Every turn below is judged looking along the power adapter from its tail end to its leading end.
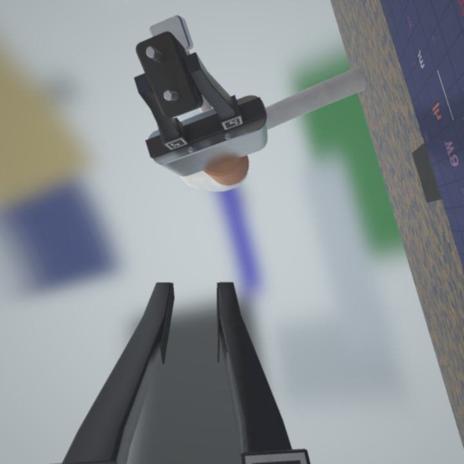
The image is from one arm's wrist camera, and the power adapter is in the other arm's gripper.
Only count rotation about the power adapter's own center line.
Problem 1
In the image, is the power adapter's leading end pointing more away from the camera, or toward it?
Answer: toward
